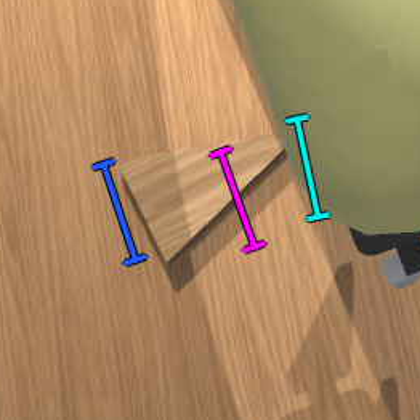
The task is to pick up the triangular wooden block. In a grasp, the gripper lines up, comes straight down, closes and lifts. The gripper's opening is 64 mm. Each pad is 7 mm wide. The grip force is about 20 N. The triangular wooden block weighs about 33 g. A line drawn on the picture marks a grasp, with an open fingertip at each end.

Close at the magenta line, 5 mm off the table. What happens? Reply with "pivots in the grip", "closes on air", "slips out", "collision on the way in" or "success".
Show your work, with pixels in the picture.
Open fingertips: (220, 152) and (254, 246)
Way in: a finger hits the triangular wooden block at (213, 150).
Answer: collision on the way in
